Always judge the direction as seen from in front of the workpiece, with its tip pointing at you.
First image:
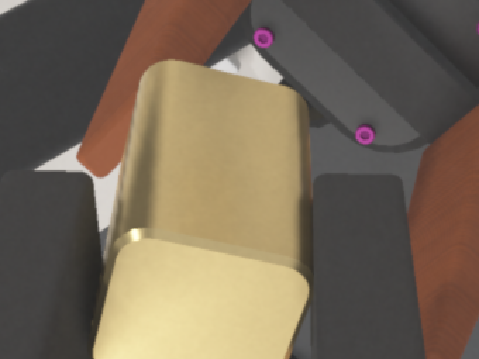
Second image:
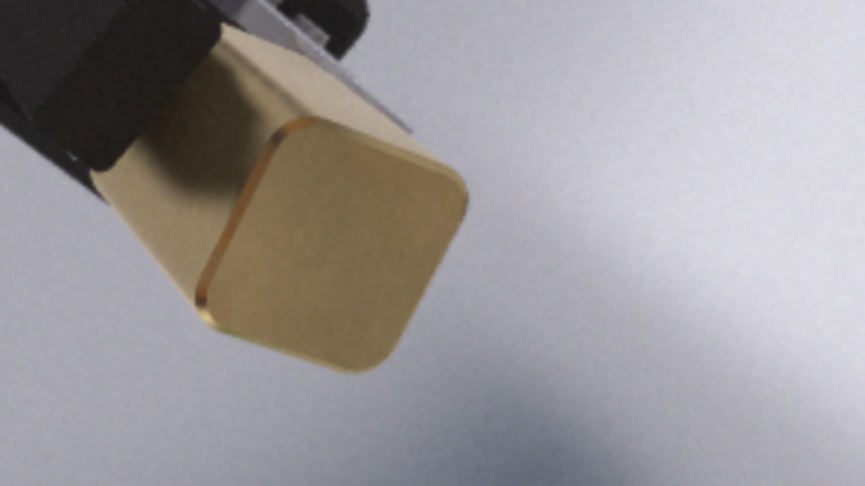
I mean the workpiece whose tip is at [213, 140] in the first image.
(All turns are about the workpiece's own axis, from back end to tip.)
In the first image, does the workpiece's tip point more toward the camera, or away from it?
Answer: away

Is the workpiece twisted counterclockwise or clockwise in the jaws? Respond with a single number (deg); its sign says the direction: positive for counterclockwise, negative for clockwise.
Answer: 16

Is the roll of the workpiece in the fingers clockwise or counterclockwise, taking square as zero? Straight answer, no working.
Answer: counterclockwise

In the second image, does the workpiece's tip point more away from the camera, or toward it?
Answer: toward
